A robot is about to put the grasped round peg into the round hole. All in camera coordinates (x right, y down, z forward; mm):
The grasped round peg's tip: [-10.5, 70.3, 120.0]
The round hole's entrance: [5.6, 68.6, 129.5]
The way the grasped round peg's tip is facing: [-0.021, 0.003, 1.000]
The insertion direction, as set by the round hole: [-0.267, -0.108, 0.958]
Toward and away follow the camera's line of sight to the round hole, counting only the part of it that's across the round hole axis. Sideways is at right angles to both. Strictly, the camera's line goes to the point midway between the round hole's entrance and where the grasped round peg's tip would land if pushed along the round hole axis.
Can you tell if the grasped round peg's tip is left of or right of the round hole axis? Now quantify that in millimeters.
17.3 mm left

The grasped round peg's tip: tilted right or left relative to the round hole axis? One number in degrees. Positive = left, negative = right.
-11

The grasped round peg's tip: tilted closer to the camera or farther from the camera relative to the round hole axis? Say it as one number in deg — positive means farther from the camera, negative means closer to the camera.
11
